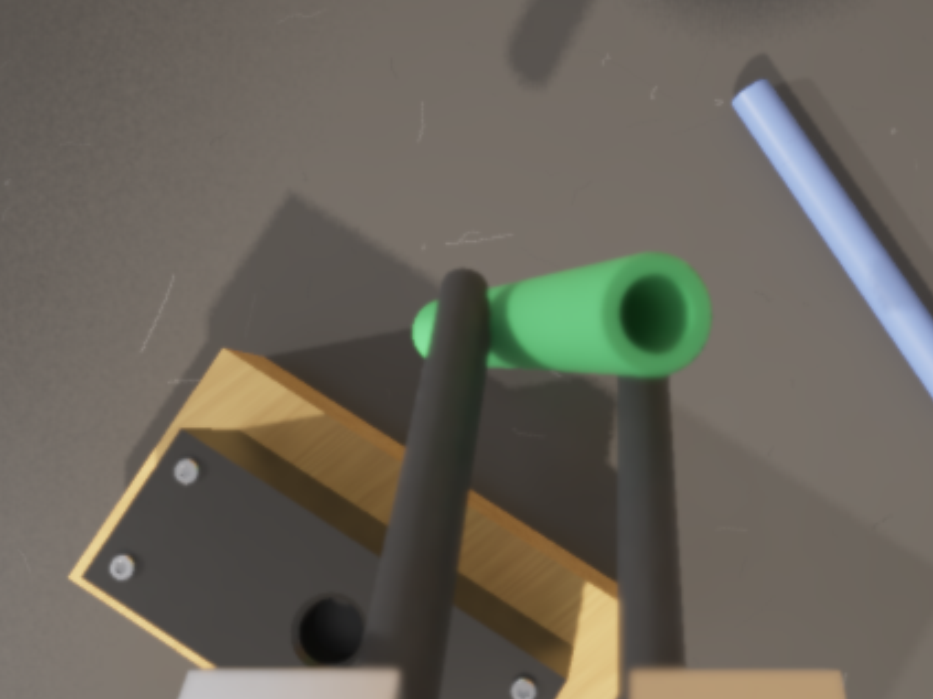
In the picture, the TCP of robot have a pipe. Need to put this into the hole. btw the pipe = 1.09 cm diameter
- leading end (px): [445, 331]
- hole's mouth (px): [329, 632]
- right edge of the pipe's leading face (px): [477, 331]
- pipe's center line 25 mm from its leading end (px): [478, 328]
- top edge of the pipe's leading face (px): [446, 299]
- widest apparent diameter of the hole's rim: 68 px
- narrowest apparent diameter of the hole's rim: 64 px
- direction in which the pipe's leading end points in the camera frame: [-0.34, 0.05, 0.94]
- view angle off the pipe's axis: 11°
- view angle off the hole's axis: 17°
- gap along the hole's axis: 12 mm
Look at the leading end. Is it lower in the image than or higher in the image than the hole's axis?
higher
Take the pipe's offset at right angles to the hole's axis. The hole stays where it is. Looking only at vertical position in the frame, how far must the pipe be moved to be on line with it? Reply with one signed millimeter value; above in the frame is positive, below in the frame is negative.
-51 mm
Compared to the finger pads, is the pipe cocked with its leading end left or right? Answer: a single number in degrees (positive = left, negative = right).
20
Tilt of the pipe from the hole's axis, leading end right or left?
left
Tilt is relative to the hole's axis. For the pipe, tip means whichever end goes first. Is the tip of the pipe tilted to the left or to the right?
The tip is tilted to the left.
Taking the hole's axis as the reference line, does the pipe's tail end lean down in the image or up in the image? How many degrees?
down, 4°
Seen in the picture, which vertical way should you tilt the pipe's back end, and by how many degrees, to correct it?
Up, 4°
